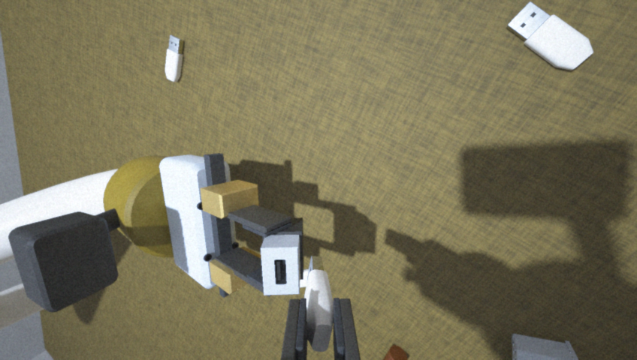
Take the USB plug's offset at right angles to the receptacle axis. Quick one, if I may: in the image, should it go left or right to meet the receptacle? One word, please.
left
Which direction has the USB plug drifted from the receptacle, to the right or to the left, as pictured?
It has drifted to the right.
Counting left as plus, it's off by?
-14.6 mm
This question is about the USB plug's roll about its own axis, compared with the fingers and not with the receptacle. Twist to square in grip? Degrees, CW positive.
-11°
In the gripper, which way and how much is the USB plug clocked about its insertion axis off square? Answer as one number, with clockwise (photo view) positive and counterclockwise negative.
11°
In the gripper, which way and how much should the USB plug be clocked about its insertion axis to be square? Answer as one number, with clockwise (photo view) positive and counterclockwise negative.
-11°
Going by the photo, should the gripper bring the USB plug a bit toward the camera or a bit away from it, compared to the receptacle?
A bit away from the camera, 4.9 mm.
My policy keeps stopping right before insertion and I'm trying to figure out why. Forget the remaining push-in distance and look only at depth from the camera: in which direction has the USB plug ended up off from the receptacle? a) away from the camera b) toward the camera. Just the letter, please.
b
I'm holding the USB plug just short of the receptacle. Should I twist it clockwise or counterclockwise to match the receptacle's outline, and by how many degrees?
Counterclockwise, 11 degrees.
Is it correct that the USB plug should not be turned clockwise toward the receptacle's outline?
Yes
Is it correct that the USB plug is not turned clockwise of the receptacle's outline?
No
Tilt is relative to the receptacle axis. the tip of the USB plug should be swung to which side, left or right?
right
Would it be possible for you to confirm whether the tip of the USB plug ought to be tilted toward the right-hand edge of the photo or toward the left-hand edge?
It ought to be tilted toward the right-hand edge.
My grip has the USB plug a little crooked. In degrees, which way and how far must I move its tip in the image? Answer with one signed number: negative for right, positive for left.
-2°
